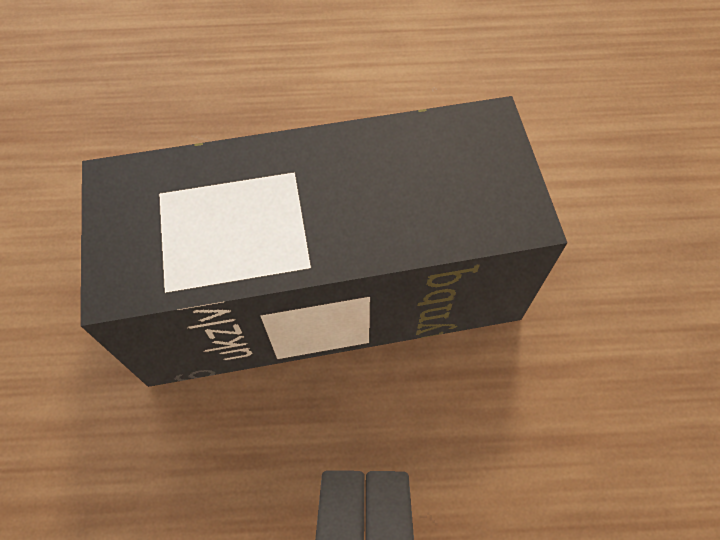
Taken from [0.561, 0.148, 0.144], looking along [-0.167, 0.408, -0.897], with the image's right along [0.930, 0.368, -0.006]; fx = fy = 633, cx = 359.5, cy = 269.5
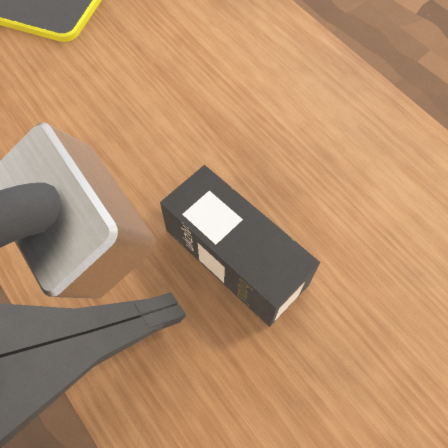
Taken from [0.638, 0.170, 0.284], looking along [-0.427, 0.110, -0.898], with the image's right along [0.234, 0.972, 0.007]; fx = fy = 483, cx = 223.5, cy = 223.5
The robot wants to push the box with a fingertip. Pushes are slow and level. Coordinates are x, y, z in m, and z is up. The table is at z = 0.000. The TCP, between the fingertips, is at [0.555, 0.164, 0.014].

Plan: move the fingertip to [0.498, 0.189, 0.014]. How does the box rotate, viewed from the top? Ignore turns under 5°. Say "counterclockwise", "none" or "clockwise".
clockwise
